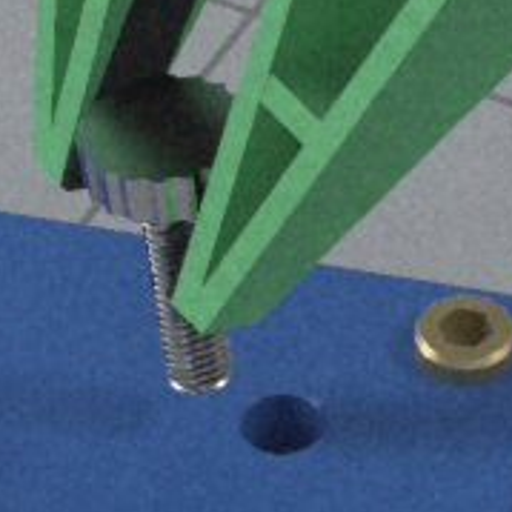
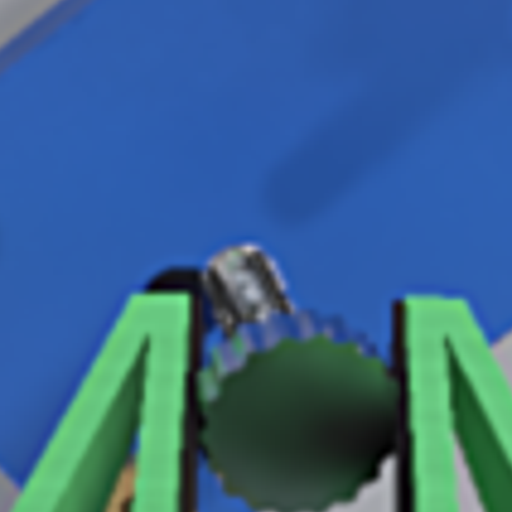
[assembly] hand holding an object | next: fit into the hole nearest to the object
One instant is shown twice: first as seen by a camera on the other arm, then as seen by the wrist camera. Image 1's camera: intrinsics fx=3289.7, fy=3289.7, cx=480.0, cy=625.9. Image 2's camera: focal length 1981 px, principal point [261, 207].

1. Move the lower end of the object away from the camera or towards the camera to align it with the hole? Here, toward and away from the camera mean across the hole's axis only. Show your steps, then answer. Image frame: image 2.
Image 2: tip at [239, 276], hole at [182, 307]
Image 1: tip at [200, 373], hole at [281, 421]
Let g be the gap along the axis, d the offset away from image 2's camera, and s the offset to the right in image 2
s ≈ 3.3 mm
In image 2 it looks -1.4 mm out along the axis: 0.4 g + 0.91 d - 0.03 s = -1.4
In image 1 it looks 3.0 mm out along the axis: 0.67 g + 0.48 d + 0.57 s = 3.0
Solving: g = 3.9 mm, d = -3.2 mm
Answer: away
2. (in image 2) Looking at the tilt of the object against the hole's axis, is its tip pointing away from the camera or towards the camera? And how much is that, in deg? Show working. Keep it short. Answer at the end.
Tip at [239, 276]
10 mm back along its center line: [272, 354]
If it were straight, that would be at [249, 354]
The difference has a component of 3.1 px away from the camera
At about 18.15 px/mm, that's 3.1 / 18.15 = 0.2 mm
Its back end leans asin(0.2 / 10) = 1° that way, so its tip points towards the camera
Answer: 1° towards
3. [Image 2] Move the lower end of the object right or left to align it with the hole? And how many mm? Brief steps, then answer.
Tip at [239, 276], hole at [182, 307]
Gap along the axis ≈ 4.1 mm
Pushed straight in, it lands at [235, 248]
Its miss has a component of 58.4 px right
Scale that way ≈ 17.61 px/mm
Offset = 58.4 / 17.61 = 3.3 mm
Answer: 3.3 mm left
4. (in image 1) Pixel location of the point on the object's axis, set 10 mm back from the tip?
[180, 241]
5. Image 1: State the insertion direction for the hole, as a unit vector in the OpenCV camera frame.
[-0.02, 0.62, 0.78]
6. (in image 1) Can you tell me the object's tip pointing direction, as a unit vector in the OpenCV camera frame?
[0.05, 0.69, 0.72]
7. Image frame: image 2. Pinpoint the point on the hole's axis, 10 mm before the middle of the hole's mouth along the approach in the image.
[187, 384]
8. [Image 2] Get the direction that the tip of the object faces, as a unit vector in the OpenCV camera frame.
[-0.17, -0.36, 0.92]
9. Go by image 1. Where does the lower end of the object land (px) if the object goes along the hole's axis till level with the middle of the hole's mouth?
[203, 419]
